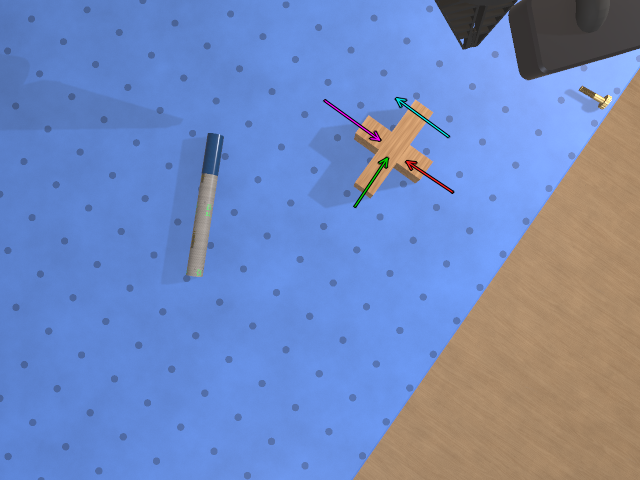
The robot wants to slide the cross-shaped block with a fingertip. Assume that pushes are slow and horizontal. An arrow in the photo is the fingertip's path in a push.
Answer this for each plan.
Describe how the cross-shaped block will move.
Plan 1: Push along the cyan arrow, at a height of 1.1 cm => It slides, and turns counterclockwise by about 45° (seen from above).
